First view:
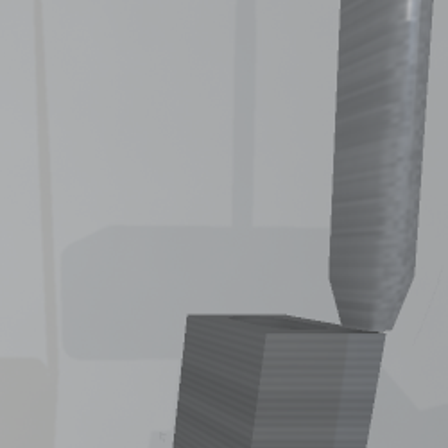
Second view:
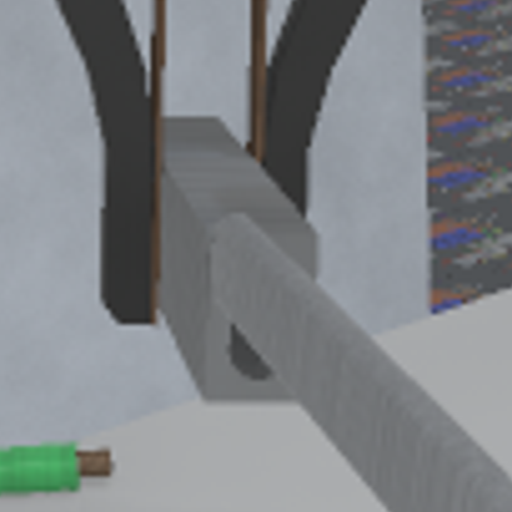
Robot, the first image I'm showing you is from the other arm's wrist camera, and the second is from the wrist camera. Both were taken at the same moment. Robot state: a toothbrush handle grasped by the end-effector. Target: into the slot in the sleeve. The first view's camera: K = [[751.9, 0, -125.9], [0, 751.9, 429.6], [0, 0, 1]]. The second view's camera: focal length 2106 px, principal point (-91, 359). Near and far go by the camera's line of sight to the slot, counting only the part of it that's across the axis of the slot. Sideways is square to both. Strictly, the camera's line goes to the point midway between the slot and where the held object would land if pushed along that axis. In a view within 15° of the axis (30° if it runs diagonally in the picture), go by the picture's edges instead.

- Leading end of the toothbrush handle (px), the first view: (366, 328)
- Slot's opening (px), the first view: (275, 322)
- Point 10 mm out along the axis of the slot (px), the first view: (292, 203)
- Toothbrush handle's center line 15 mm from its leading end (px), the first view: (377, 126)
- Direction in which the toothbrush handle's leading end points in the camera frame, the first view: [0.09, 0.97, 0.22]
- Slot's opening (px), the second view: (261, 319)
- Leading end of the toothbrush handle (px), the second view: (221, 248)
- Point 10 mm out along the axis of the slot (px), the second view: (281, 352)
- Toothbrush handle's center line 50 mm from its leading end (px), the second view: (412, 458)
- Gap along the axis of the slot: 0.3 mm
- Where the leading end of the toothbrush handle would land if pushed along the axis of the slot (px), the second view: (220, 247)
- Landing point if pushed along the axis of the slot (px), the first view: (365, 331)
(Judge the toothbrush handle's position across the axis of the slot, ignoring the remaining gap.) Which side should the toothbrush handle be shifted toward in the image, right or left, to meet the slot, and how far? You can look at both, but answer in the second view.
Right, 3.8 mm
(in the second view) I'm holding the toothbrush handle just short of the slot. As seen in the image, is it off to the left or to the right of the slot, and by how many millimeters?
To the left, 3.8 mm
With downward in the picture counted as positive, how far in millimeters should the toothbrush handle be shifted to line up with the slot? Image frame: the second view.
+6.4 mm
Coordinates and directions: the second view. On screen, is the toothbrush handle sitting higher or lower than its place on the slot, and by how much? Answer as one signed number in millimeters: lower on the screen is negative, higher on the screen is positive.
+6.4 mm
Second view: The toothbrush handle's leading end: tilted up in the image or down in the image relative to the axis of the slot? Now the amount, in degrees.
Up, 1.8 degrees
